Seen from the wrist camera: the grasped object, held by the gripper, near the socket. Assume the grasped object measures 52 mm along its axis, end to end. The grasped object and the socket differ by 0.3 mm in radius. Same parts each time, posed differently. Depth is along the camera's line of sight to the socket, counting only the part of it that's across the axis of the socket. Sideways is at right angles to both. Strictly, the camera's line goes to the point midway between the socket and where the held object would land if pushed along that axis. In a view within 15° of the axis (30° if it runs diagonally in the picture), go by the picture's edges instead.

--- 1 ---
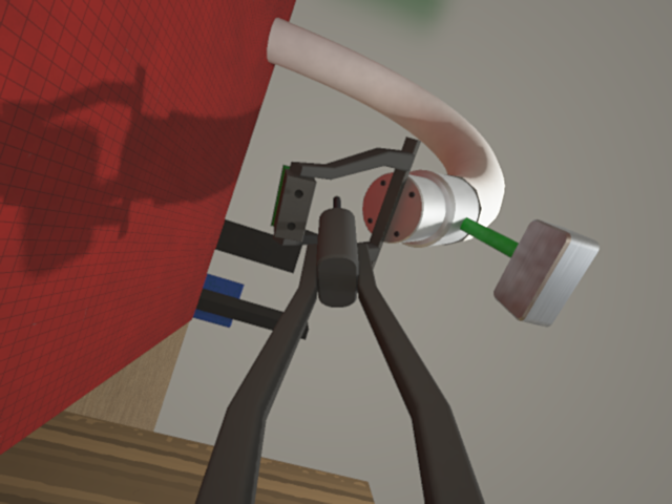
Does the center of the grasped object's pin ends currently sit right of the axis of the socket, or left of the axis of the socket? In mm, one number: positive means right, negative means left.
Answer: 21
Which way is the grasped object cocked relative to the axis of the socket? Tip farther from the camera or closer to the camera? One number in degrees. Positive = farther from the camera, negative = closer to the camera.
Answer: -13
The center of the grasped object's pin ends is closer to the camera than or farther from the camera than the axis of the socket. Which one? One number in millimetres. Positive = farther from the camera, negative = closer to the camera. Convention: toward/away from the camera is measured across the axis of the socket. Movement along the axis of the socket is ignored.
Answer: 10

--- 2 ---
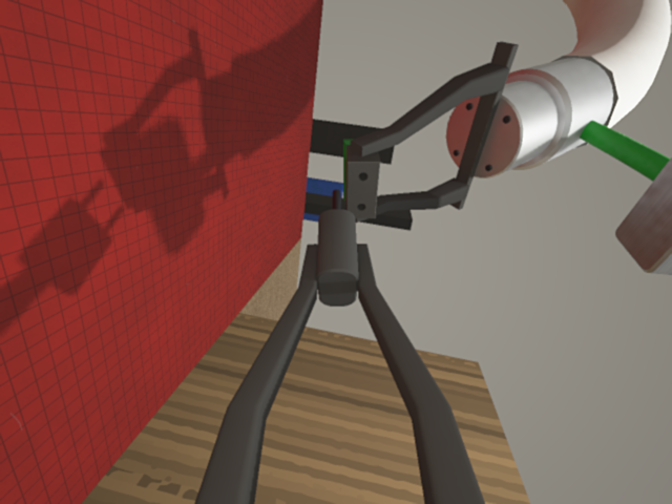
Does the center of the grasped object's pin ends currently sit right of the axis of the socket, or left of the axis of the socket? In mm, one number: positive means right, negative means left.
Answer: -14
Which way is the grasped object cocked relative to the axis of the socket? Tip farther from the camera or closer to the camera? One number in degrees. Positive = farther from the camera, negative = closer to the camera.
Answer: -12
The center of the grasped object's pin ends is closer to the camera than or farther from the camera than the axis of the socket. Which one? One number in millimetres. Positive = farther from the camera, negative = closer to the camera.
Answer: 5

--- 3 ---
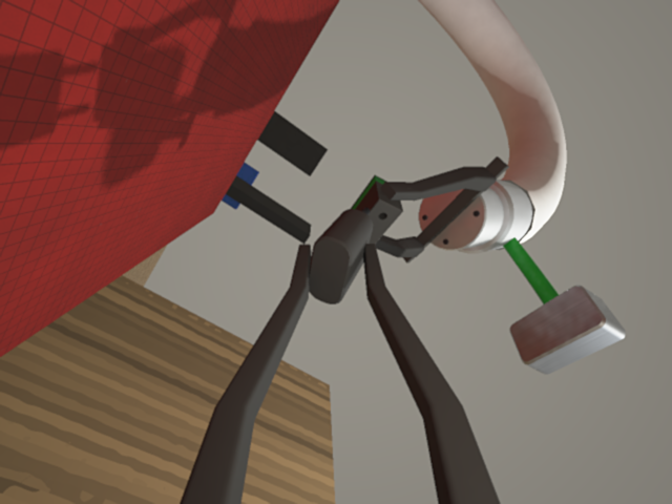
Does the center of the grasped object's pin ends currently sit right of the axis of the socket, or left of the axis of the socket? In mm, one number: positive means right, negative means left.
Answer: -6
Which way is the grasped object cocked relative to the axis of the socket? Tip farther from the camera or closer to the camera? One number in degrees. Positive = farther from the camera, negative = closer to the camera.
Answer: 17
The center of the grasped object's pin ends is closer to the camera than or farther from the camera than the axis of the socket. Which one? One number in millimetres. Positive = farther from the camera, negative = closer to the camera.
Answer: -4

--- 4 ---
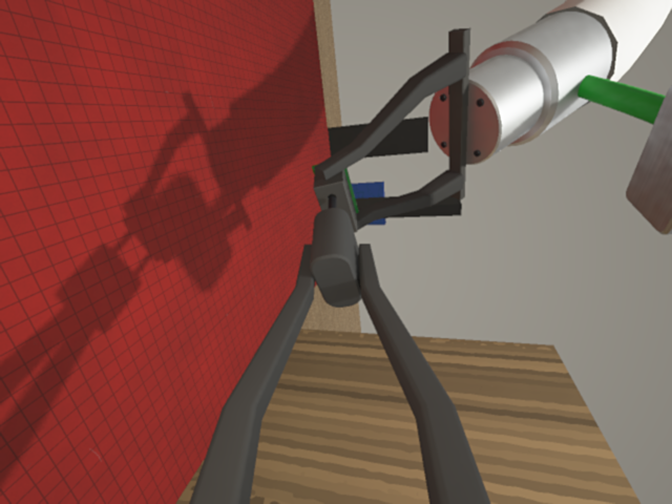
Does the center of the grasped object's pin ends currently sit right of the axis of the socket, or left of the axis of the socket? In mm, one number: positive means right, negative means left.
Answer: 0
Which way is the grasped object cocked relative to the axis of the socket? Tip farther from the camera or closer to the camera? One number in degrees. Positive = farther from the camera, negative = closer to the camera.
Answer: 0
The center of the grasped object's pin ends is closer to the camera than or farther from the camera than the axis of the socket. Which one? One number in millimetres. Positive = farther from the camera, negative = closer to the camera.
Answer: 0

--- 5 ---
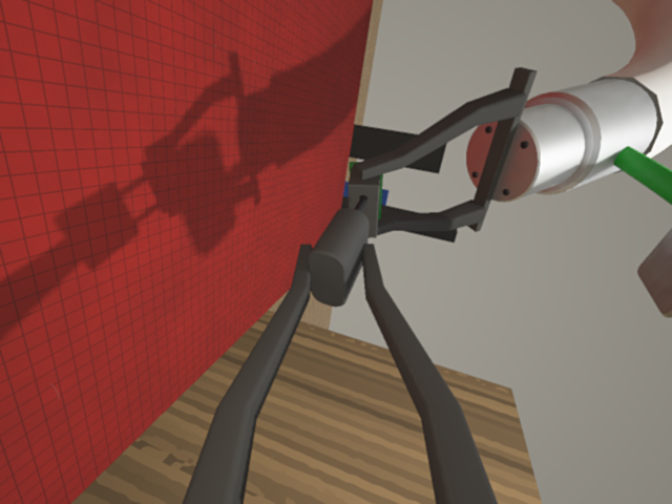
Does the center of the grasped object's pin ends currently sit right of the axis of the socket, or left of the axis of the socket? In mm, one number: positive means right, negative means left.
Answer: 0
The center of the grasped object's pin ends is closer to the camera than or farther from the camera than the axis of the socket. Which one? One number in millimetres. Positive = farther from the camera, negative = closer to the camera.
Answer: 0

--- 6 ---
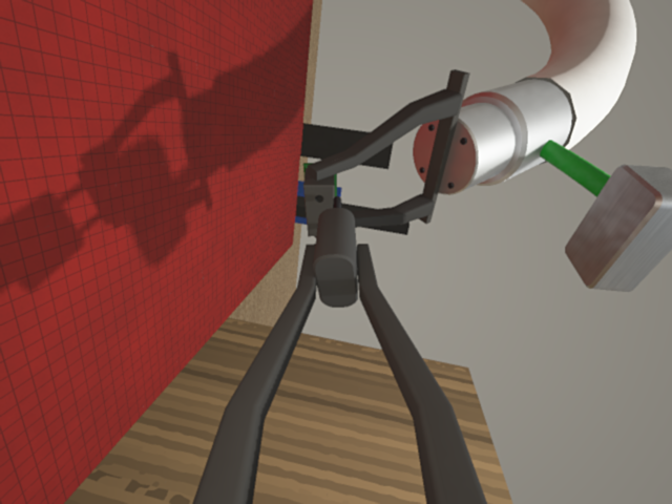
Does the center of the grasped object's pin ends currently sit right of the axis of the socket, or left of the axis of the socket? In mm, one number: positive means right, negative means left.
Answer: 11
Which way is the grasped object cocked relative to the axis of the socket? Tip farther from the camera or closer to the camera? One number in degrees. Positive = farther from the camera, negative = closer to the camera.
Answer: 0
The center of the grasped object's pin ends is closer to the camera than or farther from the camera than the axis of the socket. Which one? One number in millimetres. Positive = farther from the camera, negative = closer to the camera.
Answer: -2
